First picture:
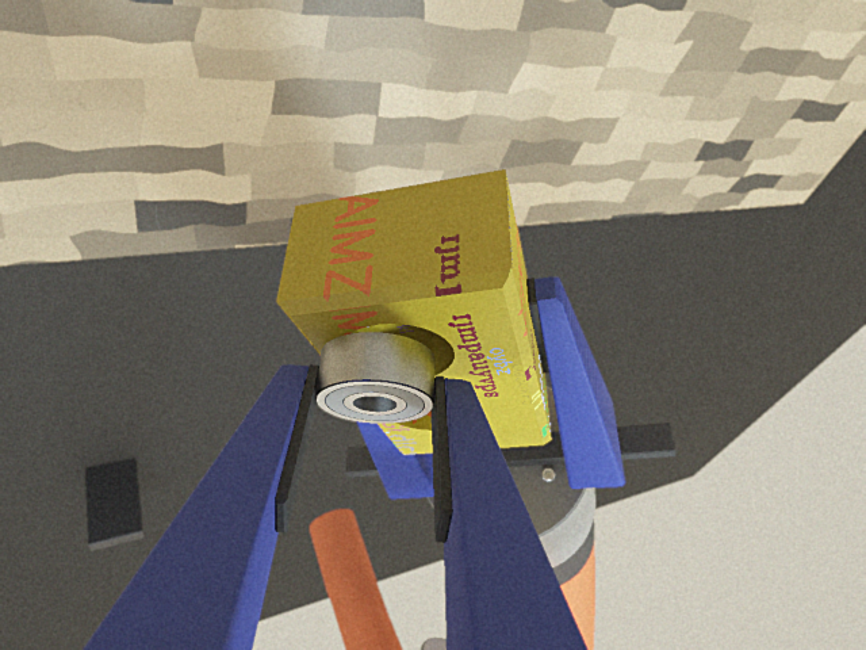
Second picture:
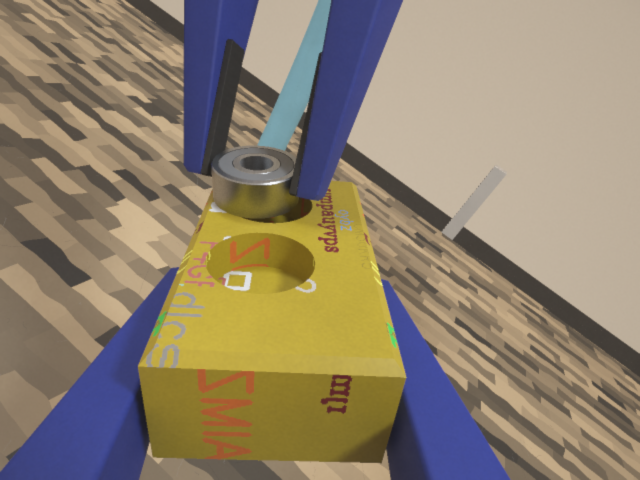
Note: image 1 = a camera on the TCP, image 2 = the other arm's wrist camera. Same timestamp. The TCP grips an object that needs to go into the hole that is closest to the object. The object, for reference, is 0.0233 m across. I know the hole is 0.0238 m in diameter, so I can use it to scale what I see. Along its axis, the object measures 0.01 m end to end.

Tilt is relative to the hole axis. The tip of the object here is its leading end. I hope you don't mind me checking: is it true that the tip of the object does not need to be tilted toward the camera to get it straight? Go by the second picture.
No

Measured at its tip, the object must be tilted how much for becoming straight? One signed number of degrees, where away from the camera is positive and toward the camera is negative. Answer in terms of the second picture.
-4°

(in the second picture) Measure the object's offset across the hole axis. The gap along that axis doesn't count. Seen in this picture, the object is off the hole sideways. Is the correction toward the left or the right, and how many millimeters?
Toward the right, 3.6 mm

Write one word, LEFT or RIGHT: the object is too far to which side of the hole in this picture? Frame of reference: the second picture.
LEFT

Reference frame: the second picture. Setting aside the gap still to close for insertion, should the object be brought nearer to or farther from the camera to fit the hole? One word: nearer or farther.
nearer

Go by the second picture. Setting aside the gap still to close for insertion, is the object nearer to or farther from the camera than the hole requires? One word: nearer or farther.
farther

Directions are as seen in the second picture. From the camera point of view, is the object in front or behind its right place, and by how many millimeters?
Behind, 1.4 mm
